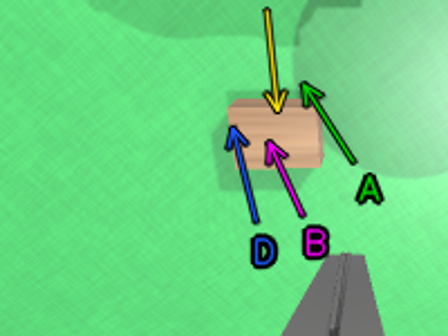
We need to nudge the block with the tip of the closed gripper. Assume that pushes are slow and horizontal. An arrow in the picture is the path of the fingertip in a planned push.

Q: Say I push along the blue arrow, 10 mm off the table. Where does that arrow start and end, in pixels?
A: From (256, 221) to (232, 128)

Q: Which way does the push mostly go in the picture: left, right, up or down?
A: up

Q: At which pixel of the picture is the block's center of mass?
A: (278, 133)

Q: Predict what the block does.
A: It slides, and turns clockwise by about 40° (seen from above).
